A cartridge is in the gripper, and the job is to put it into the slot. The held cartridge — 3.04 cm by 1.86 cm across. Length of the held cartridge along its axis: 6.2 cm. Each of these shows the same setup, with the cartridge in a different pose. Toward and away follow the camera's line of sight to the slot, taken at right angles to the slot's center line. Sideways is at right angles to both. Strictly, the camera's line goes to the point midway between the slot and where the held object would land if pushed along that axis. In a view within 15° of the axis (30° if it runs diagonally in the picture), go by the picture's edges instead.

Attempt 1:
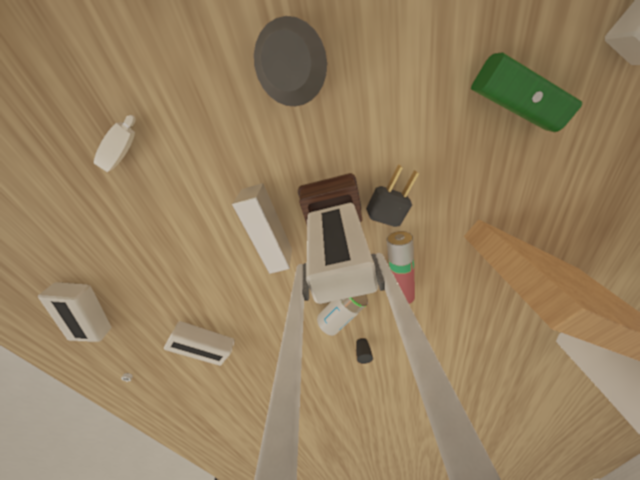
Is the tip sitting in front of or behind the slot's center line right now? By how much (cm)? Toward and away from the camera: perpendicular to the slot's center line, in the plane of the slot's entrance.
in front, 0.01 cm
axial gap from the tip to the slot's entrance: 1.21 cm

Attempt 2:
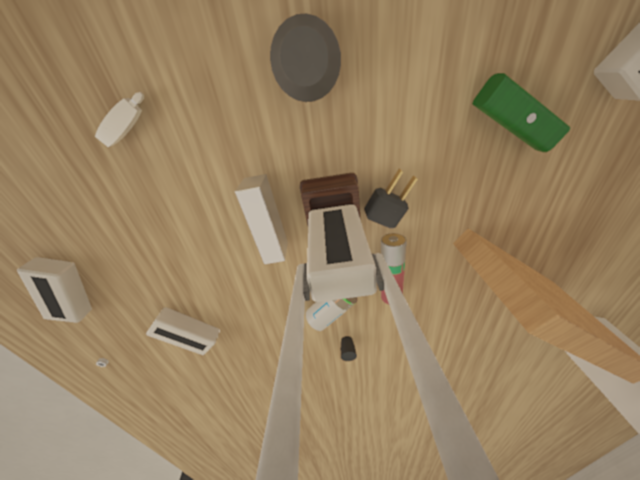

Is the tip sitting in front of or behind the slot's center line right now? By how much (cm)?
0.00 cm
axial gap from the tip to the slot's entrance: 1.77 cm

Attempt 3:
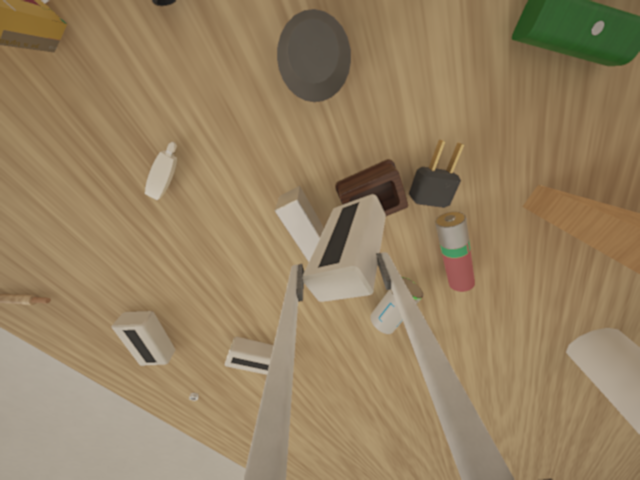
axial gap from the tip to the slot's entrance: 1.00 cm

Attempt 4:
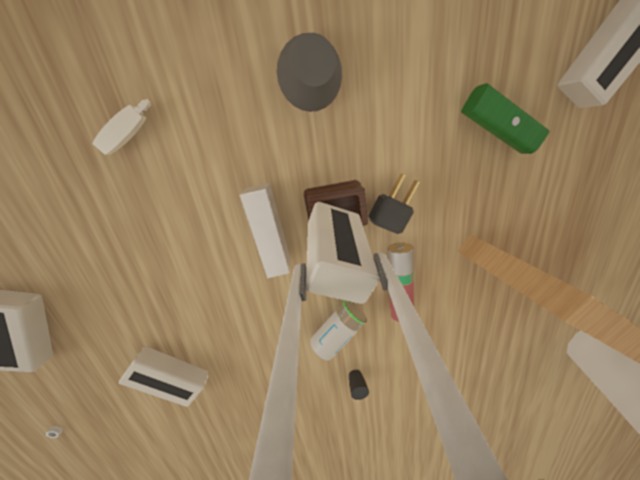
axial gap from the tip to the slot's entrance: 1.16 cm

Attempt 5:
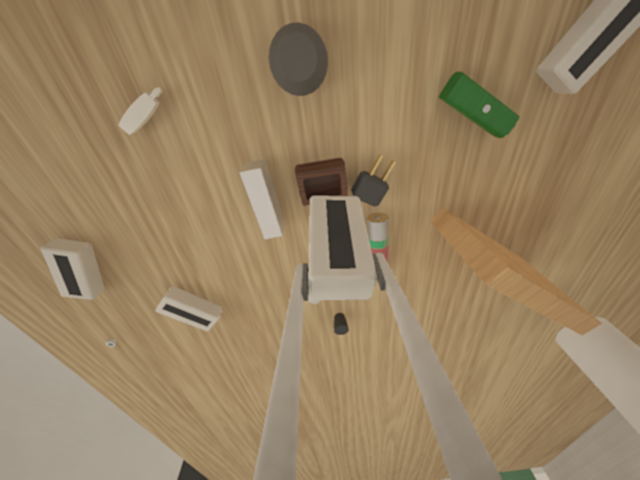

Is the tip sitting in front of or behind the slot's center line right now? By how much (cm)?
in front, 0.59 cm
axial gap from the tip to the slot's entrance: 5.44 cm

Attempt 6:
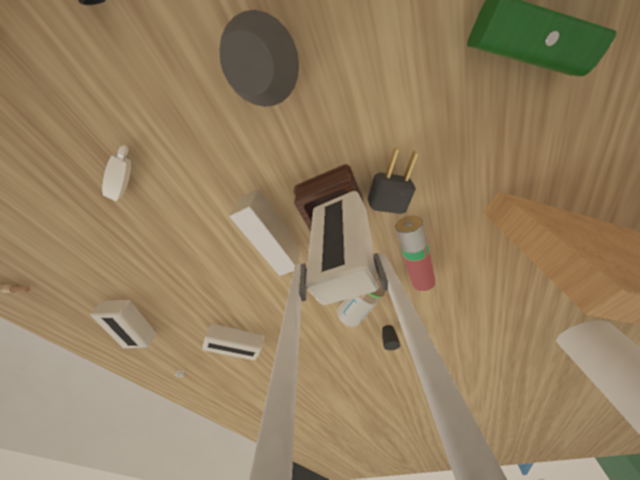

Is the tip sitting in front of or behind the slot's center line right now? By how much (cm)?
in front, 0.28 cm
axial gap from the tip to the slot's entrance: 0.77 cm

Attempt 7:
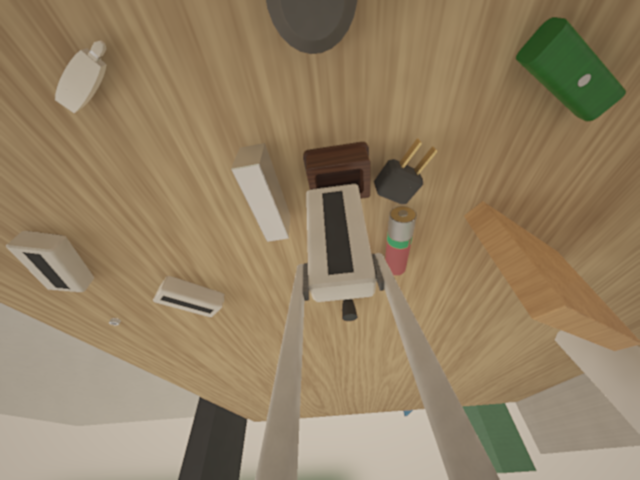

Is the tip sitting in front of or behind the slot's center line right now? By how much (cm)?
in front, 0.10 cm
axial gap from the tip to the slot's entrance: 1.38 cm

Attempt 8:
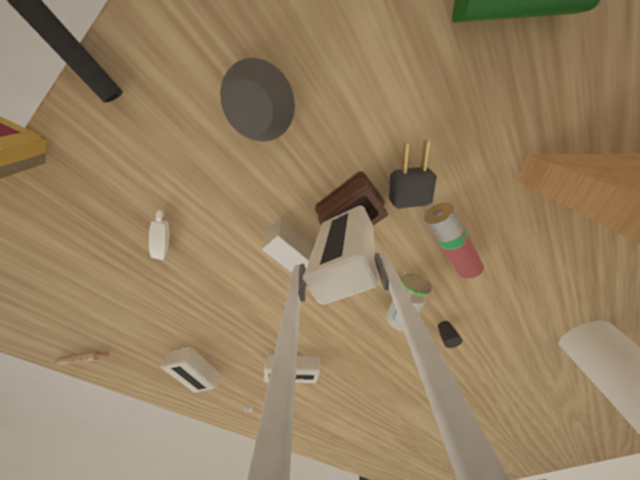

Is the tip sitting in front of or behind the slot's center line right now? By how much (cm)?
behind, 0.17 cm
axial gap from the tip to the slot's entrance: 0.40 cm
